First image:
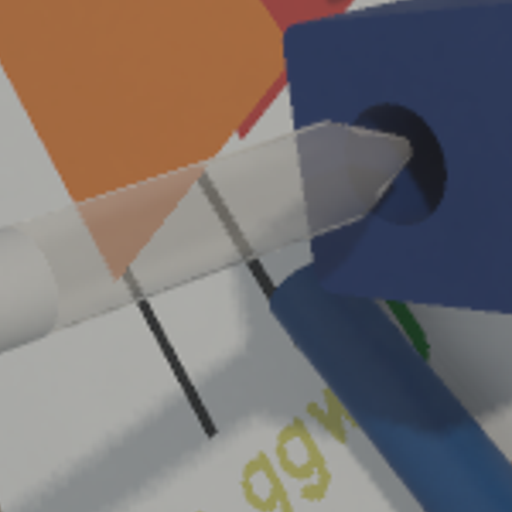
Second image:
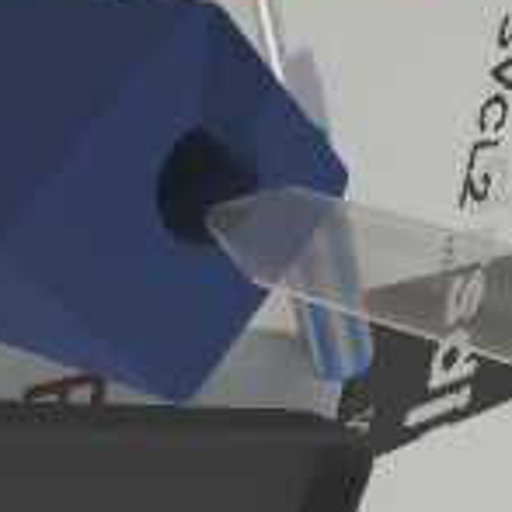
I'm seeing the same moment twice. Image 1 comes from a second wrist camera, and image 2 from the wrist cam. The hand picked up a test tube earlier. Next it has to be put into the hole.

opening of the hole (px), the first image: [394, 164]
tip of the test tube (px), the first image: [401, 148]
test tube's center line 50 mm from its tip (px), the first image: [37, 277]
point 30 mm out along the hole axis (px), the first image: [181, 223]
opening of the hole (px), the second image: [210, 184]
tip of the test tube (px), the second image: [215, 217]
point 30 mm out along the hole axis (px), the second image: [427, 243]
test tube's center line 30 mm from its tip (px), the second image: [421, 277]
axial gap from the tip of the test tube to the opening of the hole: 1.4 mm
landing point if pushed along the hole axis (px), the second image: [205, 214]
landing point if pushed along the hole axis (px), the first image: [411, 146]
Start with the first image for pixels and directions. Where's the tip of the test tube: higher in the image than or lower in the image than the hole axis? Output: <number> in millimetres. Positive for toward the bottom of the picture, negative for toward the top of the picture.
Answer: -1.5
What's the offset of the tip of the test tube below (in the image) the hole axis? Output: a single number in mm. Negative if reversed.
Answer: -1.5
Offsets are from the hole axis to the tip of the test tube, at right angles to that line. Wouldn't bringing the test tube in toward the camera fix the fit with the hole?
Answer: No
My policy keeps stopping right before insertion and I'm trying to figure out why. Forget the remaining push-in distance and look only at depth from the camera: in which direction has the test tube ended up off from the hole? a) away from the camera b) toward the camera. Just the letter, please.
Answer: b
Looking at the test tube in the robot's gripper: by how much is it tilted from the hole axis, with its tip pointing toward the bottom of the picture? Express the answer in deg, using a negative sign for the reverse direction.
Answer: -3
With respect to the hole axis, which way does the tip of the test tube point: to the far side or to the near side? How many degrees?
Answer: far side, 1 deg
